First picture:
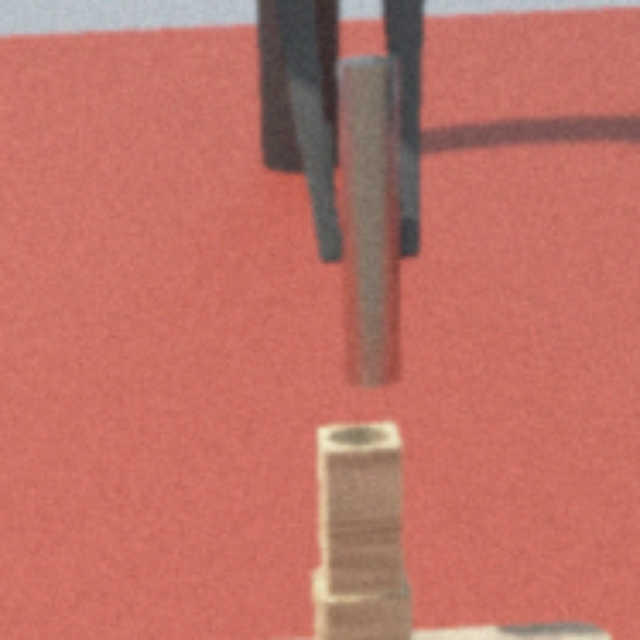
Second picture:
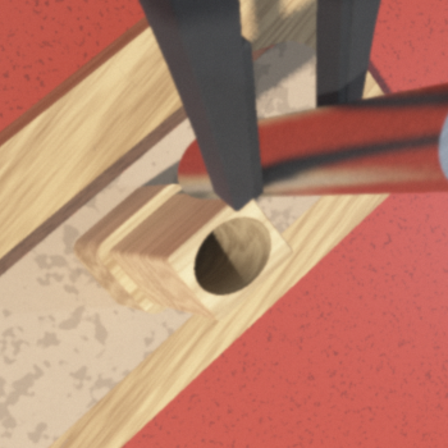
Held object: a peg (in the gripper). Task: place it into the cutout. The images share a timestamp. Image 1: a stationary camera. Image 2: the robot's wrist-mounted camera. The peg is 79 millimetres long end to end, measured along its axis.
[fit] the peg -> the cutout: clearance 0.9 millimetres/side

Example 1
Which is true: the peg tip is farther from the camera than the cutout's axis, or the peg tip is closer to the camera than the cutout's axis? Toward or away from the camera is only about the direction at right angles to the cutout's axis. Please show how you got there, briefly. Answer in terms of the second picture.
The second picture: tip at (215, 162), cutout at (233, 256)
The first picture: tip at (372, 380), cutout at (359, 436)
Let g be the gap along the axis, d the offset away from the second picture's camera, and s the offset downward in the second picture
s ≈ -15.2 mm
In the second picture it looks -4.1 mm out along the axis: 0.35 g + 0.93 d + 0.11 s = -4.1
In the first picture it looks 13.5 mm out along the axis: 0.92 g - 0.21 d - 0.33 s = 13.5
Solving: g = 7.9 mm, d = -5.6 mm
Final answer: Closer

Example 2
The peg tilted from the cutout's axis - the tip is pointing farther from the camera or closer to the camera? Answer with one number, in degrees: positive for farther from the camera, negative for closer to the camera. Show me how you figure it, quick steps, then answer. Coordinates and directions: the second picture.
If it were straight, the peg would be seen about 20° from end-on
It's seen about 20° from end-on
Its tail end leans 20 - 20 = 0°
Final answer: 0

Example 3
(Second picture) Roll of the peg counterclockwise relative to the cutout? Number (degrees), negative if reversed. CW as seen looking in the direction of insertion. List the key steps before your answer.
Across its tip, its midline runs from (196, 138) to (233, 186)
Matched to the cutout, that would run from (196, 138) to (233, 186)
So it's rolled about 0°
Final answer: 0

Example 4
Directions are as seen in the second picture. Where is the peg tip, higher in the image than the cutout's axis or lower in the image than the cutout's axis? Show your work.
Tip at (215, 162), cutout at (233, 256)
Gap along the axis ≈ 7.8 mm
Pushed straight in, it lands at (199, 164)
Its miss has a component of 91.8 px up in the image
Scale that way ≈ 6.03 px/mm
Offset = 91.8 / 6.03 = 15.2 mm
Final answer: Higher
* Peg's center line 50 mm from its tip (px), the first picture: (369, 182)
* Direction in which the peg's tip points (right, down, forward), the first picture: [0.03, 0.93, 0.37]
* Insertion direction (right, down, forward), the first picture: [0.03, 0.93, 0.37]
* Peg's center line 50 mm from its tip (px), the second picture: (357, 146)
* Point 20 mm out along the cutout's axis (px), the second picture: (279, 260)
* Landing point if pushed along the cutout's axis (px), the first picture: (373, 410)
